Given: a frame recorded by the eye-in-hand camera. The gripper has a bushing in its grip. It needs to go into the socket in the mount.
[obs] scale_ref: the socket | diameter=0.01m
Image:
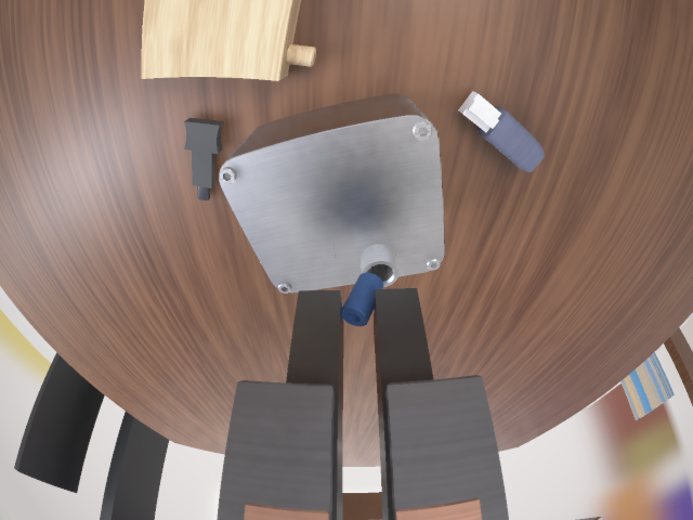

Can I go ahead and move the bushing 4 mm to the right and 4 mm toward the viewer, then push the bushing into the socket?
Not yet. That move goes the wrong way. Tilt the bushing's rear end 22° to the right, pivoting on its tip. Move the bushing 4 mm to the right and 4 mm away from the viewer. Then guide it straight in.
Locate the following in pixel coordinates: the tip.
x=370, y=282
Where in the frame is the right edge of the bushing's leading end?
x=383, y=285
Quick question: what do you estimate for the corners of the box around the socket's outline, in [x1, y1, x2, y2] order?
[367, 265, 393, 283]
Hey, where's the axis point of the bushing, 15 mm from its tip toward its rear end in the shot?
x=355, y=313
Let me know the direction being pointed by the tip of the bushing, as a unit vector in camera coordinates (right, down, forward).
[0.37, -0.63, 0.68]
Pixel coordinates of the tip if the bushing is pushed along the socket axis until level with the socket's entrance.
x=369, y=267
